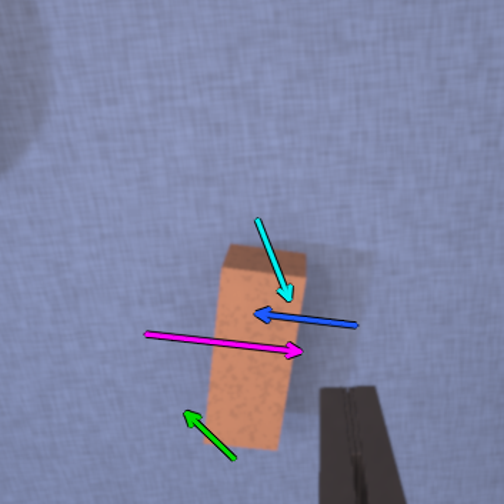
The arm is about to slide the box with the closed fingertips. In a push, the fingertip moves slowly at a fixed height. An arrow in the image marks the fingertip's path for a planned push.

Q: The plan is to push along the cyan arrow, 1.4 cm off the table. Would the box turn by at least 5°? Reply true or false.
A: true
